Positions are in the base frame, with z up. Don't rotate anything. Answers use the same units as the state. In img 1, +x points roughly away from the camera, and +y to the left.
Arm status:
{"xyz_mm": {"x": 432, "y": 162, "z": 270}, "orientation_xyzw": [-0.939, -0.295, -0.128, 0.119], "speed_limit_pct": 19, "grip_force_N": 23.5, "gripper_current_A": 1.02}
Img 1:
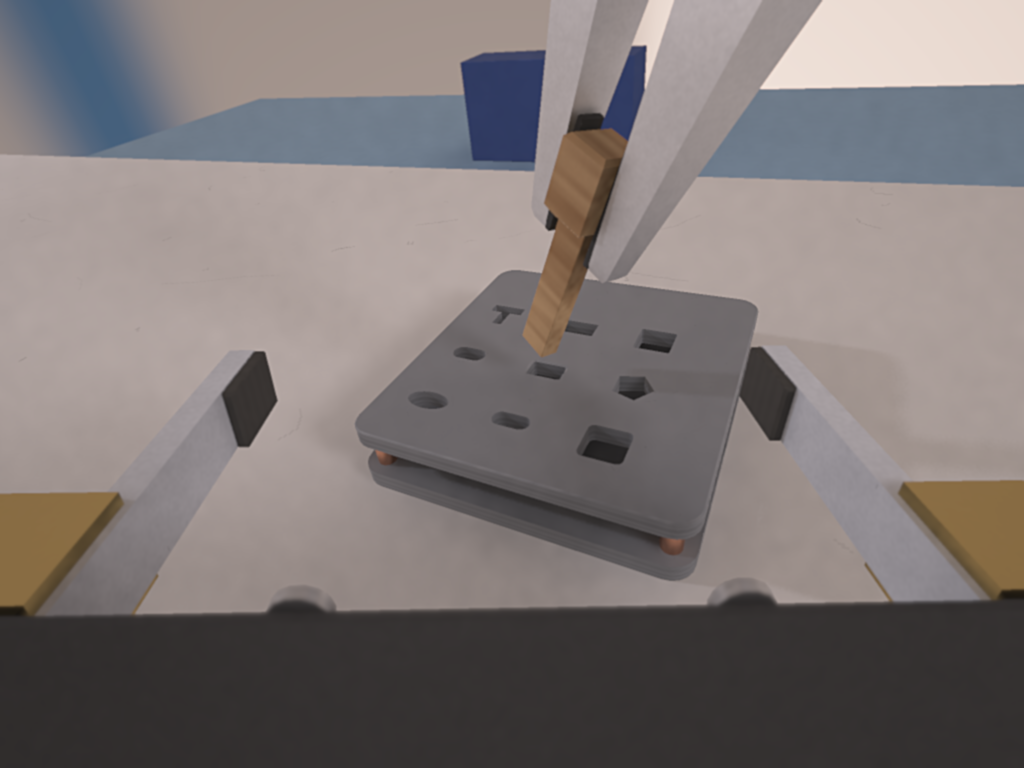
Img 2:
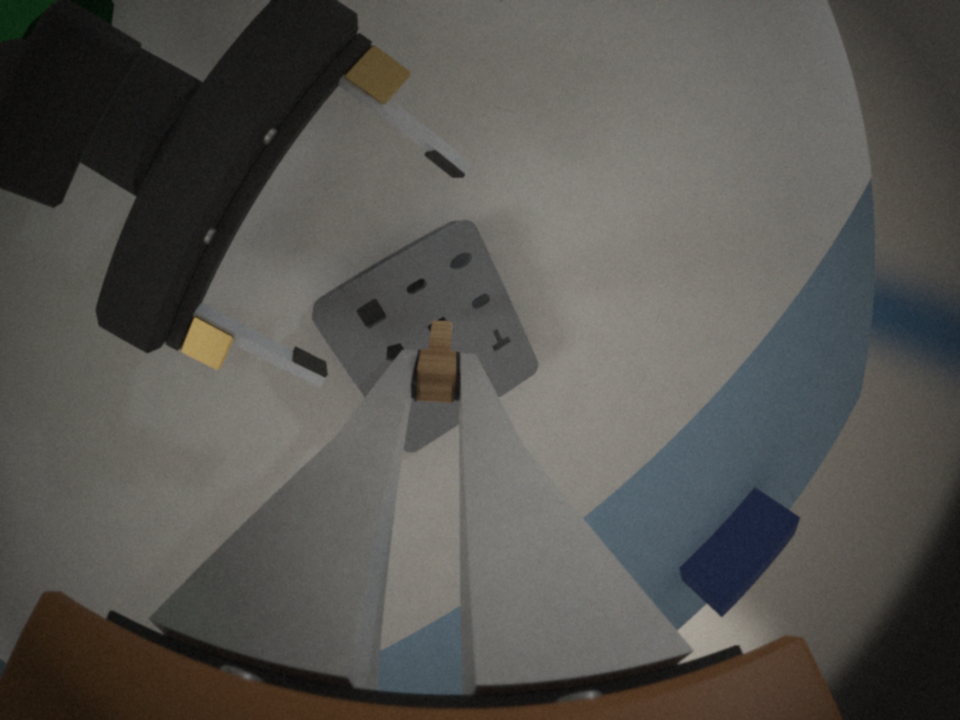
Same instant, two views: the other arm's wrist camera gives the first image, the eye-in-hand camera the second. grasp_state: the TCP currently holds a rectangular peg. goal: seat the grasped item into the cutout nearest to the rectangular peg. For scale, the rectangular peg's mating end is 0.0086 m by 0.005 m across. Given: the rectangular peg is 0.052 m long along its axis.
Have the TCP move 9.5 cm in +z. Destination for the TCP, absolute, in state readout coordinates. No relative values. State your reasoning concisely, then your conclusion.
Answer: Now at {"x": 432, "y": 162, "z": 270}
Move by {"x": 0, "y": 0, "z": 95}
x: 432 + 0 = 432
y: 162 + 0 = 162
z: 270 + 95 = 365
Final answer: {"x": 432, "y": 162, "z": 365}

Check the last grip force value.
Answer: 23.5 N
